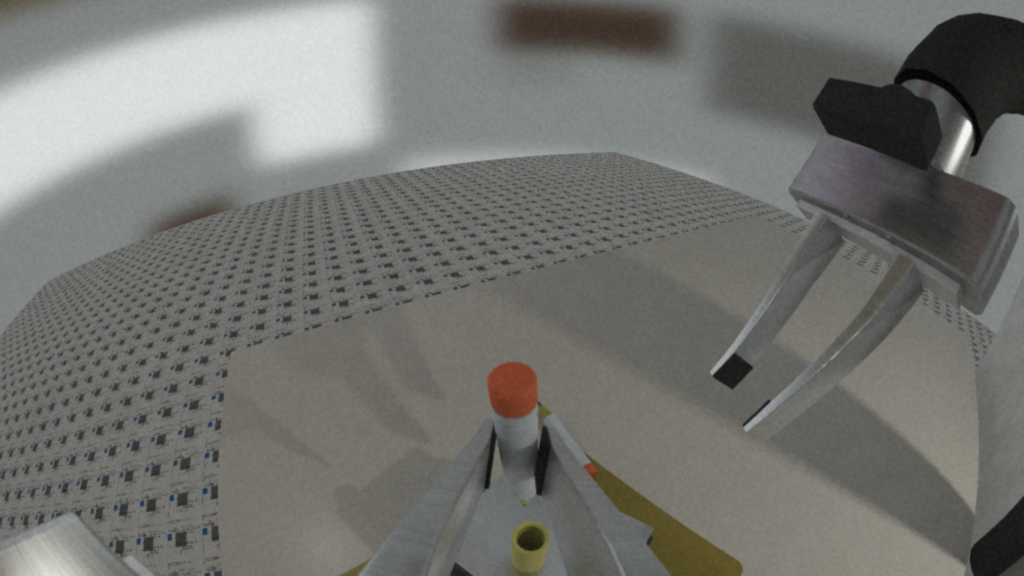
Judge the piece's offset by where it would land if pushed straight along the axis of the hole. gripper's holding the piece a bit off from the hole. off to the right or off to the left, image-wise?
to the left

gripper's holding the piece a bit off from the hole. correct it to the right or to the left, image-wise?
to the right

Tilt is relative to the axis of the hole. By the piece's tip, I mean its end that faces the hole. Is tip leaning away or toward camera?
away

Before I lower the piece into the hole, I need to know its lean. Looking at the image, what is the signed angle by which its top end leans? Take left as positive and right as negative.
3.1°

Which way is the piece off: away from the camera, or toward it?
away
